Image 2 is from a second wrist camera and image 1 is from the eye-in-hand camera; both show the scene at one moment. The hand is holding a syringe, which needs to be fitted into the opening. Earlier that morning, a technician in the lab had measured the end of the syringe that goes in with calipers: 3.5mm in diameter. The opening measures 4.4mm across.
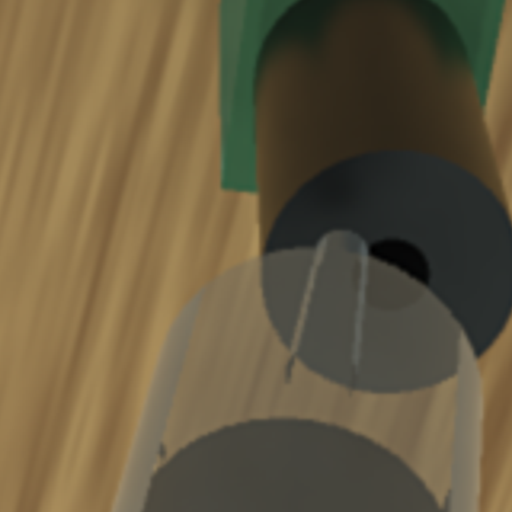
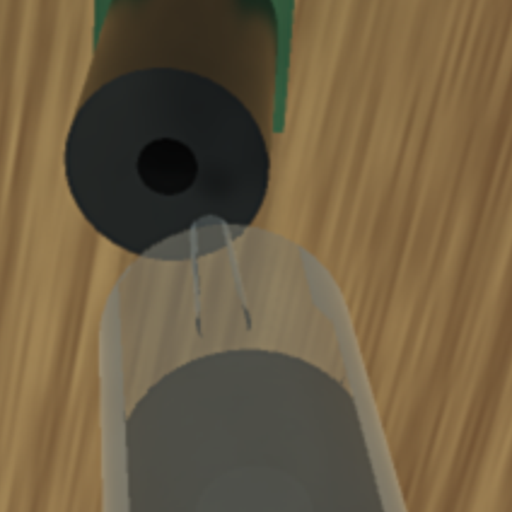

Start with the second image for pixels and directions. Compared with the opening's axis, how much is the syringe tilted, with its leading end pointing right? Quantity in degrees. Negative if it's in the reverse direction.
-6
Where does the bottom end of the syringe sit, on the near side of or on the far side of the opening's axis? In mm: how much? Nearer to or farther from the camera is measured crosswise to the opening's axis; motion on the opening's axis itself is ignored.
2 mm to the far side
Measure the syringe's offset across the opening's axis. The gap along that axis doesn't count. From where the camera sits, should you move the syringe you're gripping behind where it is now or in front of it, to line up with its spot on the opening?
In front
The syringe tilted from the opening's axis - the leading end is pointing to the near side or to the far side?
Far side
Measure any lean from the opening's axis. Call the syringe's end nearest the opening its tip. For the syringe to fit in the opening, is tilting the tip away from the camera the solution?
No
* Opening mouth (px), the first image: x=391, y=274
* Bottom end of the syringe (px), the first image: x=341, y=254
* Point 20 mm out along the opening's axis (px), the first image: x=415, y=430
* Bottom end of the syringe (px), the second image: x=209, y=234
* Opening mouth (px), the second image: x=167, y=166
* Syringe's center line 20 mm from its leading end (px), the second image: x=228, y=354
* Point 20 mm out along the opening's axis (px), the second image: x=145, y=280
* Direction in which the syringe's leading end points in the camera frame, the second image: [-0.18, -0.50, 0.85]
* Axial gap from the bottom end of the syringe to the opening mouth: 5 mm
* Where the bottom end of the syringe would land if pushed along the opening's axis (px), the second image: x=213, y=207
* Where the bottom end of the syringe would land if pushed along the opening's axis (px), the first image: x=338, y=220
